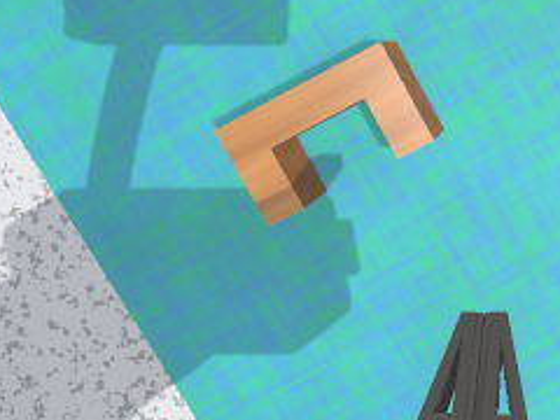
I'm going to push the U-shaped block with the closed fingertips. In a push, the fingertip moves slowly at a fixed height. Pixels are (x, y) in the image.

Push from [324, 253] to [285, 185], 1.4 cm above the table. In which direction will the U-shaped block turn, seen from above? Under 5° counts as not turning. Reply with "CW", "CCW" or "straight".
CW
